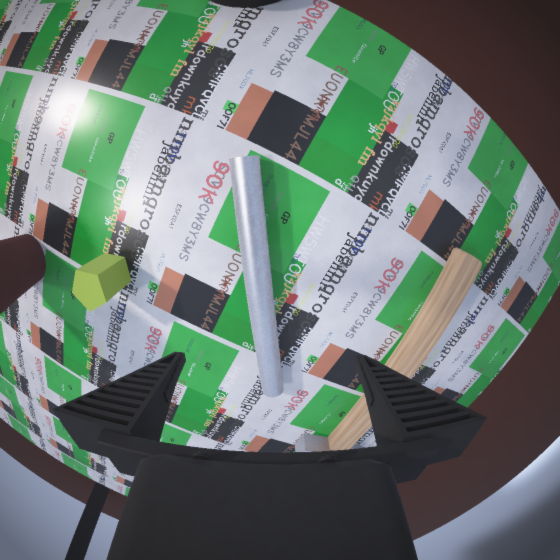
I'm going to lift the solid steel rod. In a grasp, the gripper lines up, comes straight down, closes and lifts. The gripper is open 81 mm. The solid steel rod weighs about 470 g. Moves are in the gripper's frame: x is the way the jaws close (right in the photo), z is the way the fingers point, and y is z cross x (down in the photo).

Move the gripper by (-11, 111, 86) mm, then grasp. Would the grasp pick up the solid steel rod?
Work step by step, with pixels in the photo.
Open fingertips: (218, 391) and (303, 394)
Their height above the table: 7 mm
Way in: clear.
Between the pads: nothing. They close 6 mm to the side of it.
Answer: No.
